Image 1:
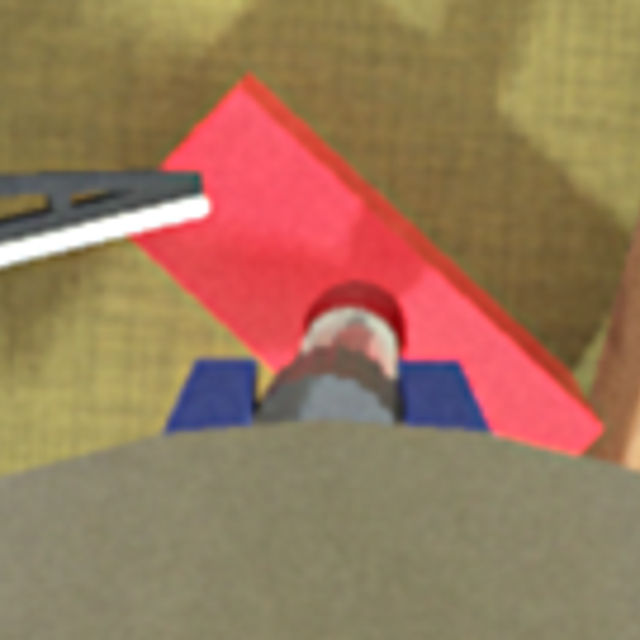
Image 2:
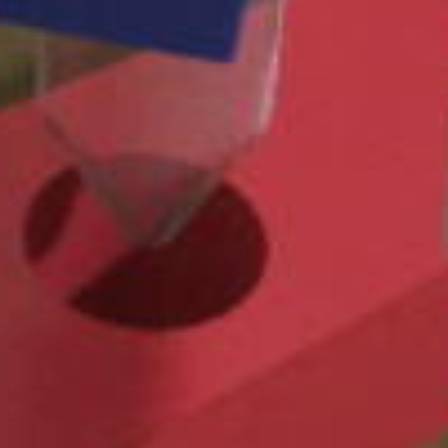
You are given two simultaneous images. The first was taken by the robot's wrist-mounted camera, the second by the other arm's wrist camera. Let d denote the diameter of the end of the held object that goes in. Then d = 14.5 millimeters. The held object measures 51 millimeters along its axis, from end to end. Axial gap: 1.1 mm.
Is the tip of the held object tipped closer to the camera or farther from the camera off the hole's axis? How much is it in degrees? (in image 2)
5° farther

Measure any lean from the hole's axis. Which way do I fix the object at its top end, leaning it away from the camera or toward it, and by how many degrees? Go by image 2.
Away from the camera, 5°

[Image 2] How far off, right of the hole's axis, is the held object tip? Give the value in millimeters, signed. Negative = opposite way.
0

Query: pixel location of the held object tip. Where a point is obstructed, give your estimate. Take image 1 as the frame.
[356, 335]

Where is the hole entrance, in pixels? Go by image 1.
[355, 332]

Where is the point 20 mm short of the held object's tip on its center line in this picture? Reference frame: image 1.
[345, 373]

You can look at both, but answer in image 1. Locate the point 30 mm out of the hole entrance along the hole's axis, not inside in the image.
[361, 405]

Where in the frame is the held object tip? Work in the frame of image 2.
[148, 225]

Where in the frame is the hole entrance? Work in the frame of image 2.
[146, 237]

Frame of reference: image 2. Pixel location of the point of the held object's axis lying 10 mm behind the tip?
[153, 124]

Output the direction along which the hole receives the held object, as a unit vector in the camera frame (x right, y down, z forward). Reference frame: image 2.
[-0.07, 0.80, 0.60]

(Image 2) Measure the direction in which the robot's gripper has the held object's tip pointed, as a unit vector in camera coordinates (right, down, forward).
[0.01, 0.75, 0.67]

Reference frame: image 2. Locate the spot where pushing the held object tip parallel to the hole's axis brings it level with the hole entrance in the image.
[146, 237]

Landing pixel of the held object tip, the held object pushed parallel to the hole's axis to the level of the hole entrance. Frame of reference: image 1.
[356, 332]
